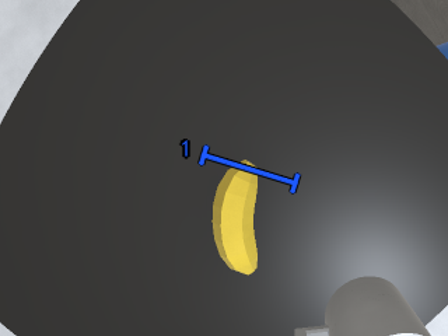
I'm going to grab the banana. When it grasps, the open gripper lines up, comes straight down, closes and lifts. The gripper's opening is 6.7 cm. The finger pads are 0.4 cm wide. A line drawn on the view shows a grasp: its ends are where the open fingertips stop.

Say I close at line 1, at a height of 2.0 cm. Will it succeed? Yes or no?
No
